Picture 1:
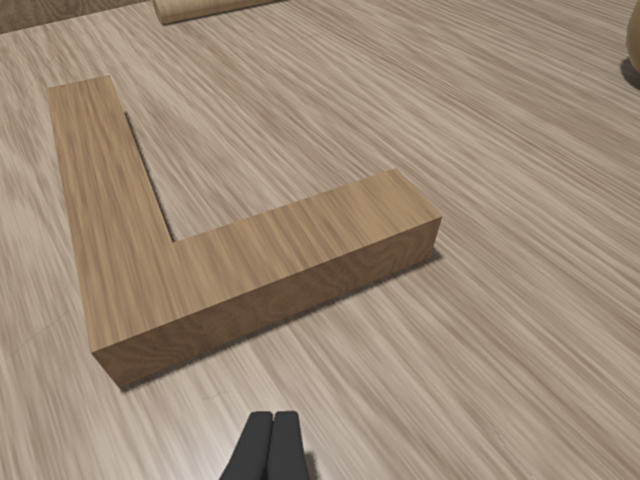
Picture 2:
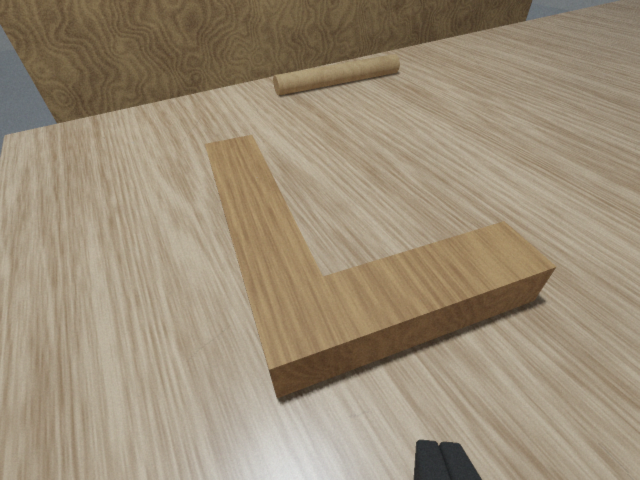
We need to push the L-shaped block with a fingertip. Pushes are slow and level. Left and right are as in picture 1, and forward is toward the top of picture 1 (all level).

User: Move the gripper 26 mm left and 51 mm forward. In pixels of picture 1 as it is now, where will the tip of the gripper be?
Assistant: (205, 282)

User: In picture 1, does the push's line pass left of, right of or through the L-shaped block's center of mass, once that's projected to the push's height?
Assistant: Through it

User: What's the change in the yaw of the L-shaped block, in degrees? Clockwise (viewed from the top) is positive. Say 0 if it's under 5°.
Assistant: 0
